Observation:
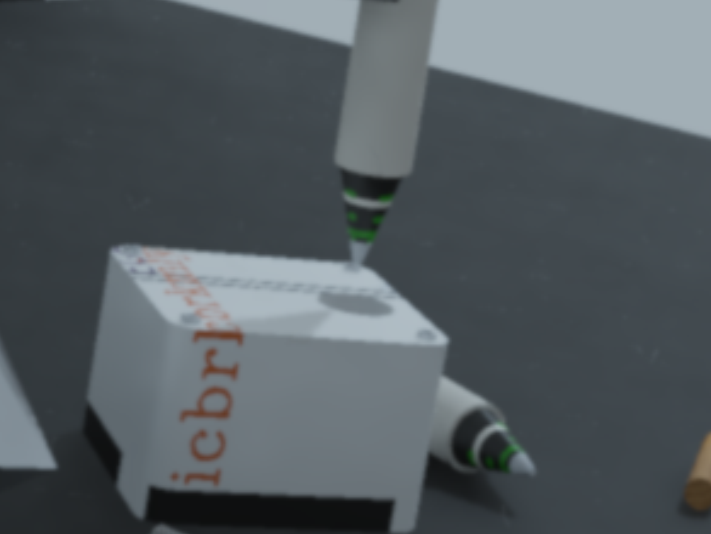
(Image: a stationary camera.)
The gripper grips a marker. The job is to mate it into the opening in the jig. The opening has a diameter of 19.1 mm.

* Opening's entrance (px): x=355, y=304
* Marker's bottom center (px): x=357, y=264
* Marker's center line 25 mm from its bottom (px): x=373, y=164
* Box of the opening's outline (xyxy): [316, 292, 394, 316]
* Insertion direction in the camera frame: [-0.18, 0.97, 0.15]
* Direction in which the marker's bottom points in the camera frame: [-0.16, 0.97, 0.19]
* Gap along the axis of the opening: 10 mm
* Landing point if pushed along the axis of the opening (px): x=350, y=303

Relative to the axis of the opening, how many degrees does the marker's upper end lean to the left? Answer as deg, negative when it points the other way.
+1

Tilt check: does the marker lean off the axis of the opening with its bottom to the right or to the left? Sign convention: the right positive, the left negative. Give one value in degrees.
+1

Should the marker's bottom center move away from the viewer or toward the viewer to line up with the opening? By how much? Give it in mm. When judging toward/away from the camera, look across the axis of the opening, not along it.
Hard to tell from this view: probably between 2 mm toward and 8 mm away. A closer look or another angle would help.
